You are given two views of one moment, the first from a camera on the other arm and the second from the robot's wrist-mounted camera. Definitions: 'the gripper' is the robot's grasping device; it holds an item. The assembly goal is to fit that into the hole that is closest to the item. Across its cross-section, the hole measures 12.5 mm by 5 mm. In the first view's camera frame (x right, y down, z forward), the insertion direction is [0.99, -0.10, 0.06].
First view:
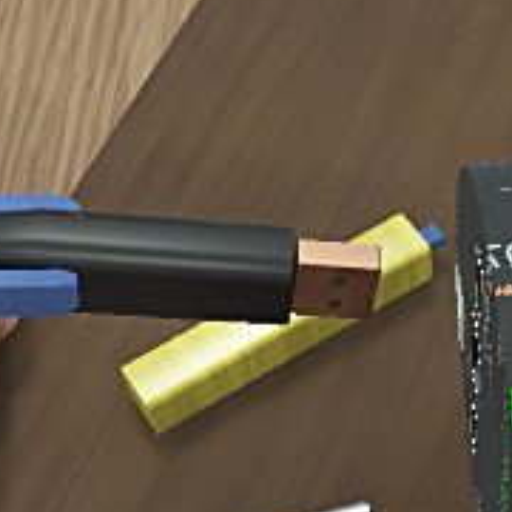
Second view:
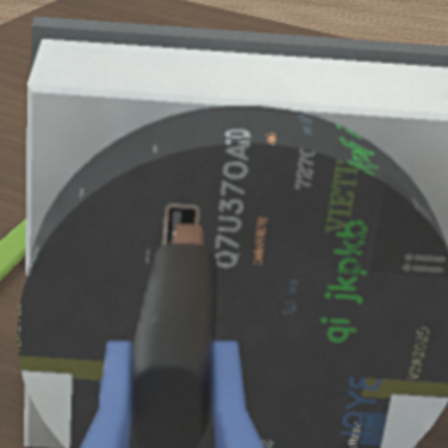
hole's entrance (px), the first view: [478, 286]
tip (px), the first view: [375, 283]
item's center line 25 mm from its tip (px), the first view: [200, 271]
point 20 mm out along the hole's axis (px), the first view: [344, 298]
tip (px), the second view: [188, 258]
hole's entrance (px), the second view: [180, 237]
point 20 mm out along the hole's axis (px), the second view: [179, 298]
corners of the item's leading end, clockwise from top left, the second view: [175, 224], [202, 224], [201, 292], [175, 292]
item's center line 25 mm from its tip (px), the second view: [180, 318]
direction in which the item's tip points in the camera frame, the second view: [0.06, -0.30, 0.95]
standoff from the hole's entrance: 15.3 mm
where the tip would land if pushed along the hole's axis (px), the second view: [188, 214]
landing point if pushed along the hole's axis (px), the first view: [480, 273]

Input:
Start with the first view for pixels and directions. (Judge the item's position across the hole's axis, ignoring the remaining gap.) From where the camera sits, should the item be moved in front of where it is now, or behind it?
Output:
behind

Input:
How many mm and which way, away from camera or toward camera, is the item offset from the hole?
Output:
4.6 mm toward the camera.

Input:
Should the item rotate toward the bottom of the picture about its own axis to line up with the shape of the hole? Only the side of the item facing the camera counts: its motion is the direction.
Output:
yes

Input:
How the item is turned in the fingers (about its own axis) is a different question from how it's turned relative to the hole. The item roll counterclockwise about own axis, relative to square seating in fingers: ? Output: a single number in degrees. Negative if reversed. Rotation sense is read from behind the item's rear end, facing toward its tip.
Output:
0

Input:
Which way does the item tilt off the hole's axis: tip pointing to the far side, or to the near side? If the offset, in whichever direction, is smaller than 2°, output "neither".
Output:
far side

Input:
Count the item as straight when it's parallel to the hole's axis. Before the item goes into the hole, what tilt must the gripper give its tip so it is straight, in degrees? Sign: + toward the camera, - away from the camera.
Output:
+7°

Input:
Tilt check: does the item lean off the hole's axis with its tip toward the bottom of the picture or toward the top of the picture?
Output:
down

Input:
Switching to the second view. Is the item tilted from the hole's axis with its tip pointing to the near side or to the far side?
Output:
far side

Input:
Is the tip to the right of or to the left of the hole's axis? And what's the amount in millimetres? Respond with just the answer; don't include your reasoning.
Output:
1.5 mm right

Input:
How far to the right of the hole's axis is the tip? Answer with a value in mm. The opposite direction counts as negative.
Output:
+1.5
